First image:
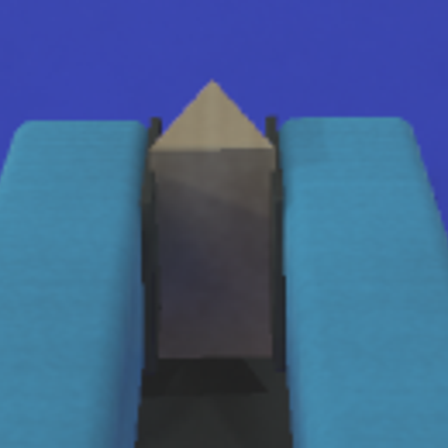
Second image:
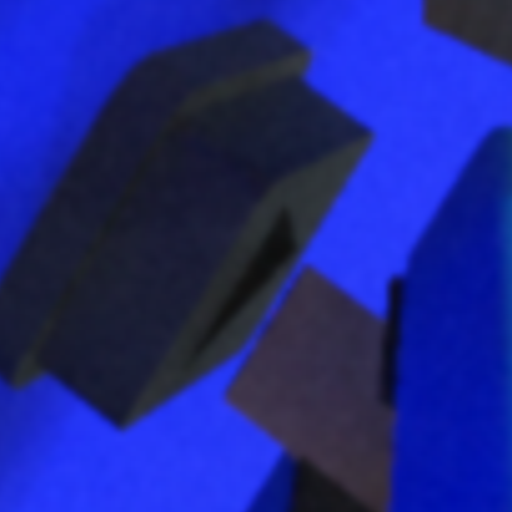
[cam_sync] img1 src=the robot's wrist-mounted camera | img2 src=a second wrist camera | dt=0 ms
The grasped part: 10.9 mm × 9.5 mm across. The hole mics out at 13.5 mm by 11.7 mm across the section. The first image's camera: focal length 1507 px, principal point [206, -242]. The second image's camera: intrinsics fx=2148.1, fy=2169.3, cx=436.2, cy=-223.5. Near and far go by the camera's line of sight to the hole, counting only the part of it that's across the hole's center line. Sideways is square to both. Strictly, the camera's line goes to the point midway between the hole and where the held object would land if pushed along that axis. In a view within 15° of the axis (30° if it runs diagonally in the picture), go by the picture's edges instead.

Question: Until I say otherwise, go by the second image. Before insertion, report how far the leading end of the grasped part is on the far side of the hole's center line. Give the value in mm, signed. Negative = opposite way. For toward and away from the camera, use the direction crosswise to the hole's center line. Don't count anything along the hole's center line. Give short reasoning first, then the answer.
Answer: The second image: tip at [278, 318], hole at [256, 275]
The first image: tip at [216, 333], hole at [197, 362]
Let g be the gap along the axis, d the offset away from the second image's camera, and s the offset downward in the second image
s ≈ 1.3 mm
In the second image it looks 2.9 mm out along the axis: 0.98 g + 0.19 d = 2.9
In the first image it looks 2.5 mm out along the axis: 0.66 g + 0.69 d - 0.3 s = 2.5
Solving: g = 2.6 mm, d = 1.7 mm
Answer: 1.7
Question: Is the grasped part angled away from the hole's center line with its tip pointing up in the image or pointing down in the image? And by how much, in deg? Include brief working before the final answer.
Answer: Tip at [278, 318]
10 mm back along its center line: [400, 411]
If it were straight, that would be at [400, 411]
The difference has a component of 0.0 px down in the image
At about 15.98 px/mm, that's 0.0 / 15.98 = 0.0 mm
Its tail end leans asin(0.0 / 10) = 0° that way
Answer: 0°
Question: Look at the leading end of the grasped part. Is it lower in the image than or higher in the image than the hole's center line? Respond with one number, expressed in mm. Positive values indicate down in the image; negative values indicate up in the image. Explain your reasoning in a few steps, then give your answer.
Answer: Tip at [278, 318], hole at [256, 275]
Gap along the axis ≈ 2.6 mm
Pushed straight in, it lands at [248, 294]
Its miss has a component of 20.6 px down in the image
Scale that way ≈ 15.67 px/mm
Offset = 20.6 / 15.67 = 1.3 mm
Answer: 1.3
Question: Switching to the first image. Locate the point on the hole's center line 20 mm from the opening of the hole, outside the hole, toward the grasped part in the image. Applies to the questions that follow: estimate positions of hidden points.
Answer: [193, 204]
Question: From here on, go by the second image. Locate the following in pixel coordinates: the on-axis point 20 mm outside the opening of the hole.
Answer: [503, 464]
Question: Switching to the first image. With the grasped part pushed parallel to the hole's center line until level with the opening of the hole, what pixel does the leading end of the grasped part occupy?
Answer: [216, 352]
